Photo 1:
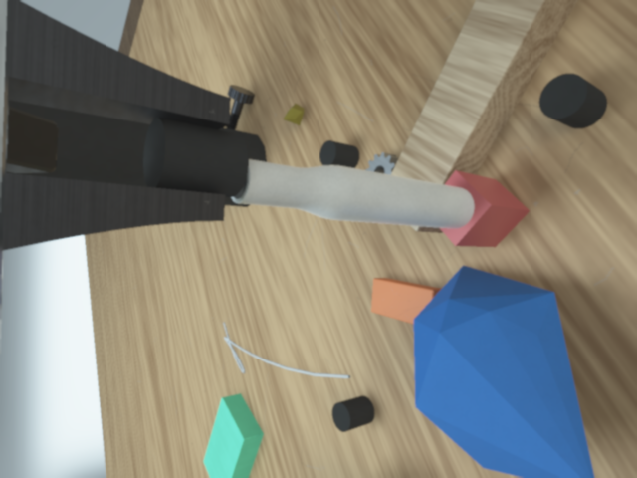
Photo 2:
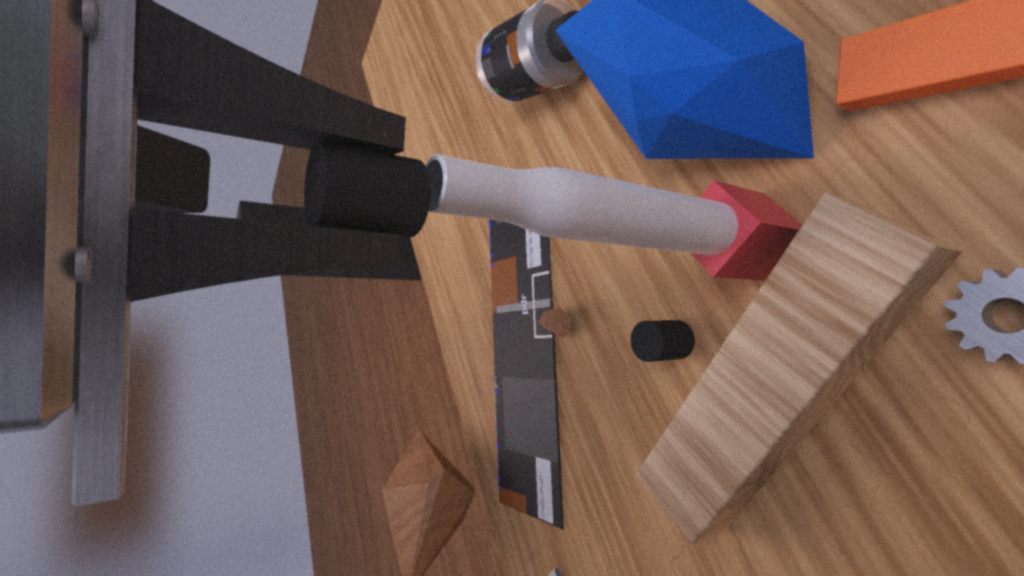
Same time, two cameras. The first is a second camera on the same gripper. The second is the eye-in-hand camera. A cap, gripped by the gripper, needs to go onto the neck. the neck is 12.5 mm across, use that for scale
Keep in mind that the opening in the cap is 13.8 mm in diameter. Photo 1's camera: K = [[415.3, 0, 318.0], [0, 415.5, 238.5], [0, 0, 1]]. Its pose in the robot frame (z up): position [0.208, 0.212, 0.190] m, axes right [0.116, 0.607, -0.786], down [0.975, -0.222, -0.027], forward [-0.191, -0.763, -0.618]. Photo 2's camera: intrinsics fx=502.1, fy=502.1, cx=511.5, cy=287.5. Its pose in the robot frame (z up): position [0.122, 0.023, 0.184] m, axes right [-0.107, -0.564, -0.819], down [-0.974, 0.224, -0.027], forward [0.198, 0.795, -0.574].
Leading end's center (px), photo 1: (234, 166)
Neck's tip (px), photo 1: (238, 180)
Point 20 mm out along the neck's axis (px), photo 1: (165, 171)
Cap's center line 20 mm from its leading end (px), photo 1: (157, 154)
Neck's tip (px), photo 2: (432, 183)
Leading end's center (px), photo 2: (414, 198)
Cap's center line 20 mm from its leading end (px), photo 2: (319, 185)
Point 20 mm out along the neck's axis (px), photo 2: (338, 168)
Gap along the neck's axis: 2.9 mm
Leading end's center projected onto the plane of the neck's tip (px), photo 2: (426, 200)
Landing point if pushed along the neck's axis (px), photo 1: (243, 167)

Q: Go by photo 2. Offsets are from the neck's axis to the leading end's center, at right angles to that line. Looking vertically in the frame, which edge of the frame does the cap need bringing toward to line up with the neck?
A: The top edge

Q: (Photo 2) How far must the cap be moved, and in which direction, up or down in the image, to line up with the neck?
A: 3.9 mm up

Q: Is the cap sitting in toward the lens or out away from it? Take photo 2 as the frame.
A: out
